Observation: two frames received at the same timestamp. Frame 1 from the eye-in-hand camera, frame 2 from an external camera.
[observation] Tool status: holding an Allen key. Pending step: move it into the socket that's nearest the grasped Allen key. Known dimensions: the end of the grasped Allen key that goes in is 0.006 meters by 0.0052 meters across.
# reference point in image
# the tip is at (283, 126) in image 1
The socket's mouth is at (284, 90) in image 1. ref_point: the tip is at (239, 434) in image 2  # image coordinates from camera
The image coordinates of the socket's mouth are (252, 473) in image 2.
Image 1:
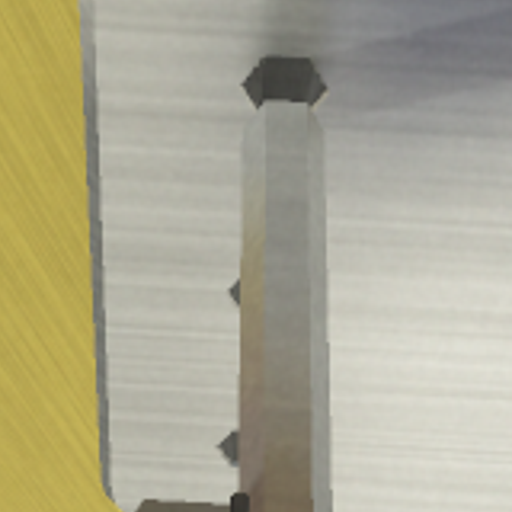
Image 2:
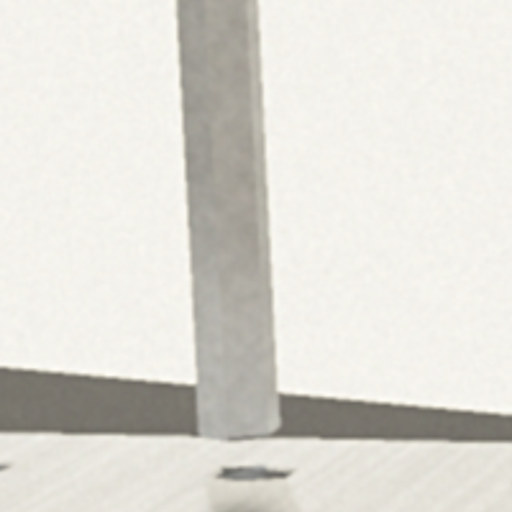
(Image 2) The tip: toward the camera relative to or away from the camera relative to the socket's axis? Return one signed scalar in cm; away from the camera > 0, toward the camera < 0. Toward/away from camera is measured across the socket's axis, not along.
0.0
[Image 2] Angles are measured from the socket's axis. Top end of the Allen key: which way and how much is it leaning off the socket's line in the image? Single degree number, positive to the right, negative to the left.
-2°
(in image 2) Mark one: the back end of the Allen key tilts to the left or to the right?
left
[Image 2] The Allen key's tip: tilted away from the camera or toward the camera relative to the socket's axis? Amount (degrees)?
1° away
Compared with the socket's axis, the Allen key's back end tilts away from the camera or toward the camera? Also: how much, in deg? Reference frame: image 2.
1° toward
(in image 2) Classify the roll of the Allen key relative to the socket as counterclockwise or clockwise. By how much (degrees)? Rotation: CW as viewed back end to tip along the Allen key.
0°
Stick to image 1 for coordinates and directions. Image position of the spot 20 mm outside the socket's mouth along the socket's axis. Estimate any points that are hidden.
(276, 294)
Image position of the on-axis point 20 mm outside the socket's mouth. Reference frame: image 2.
(246, 196)
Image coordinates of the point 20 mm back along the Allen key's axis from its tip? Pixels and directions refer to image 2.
(225, 158)
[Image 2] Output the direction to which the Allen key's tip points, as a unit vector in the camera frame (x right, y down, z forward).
[0.08, 0.97, 0.24]
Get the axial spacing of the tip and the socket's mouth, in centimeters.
0.3
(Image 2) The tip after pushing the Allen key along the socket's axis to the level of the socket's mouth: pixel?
(240, 472)
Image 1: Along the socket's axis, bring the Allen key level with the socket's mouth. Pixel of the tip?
(284, 100)
